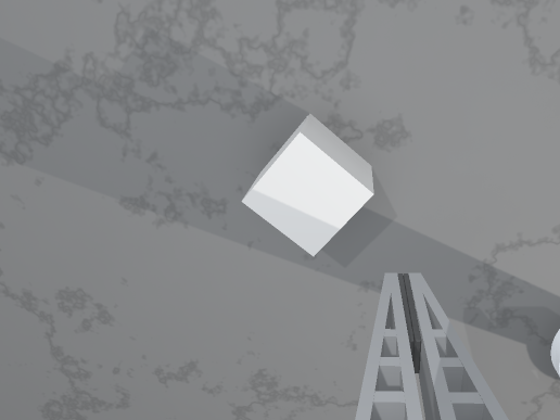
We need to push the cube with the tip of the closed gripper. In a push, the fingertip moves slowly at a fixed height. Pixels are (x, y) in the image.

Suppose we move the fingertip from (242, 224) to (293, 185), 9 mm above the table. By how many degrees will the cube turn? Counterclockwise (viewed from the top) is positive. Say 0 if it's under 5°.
0
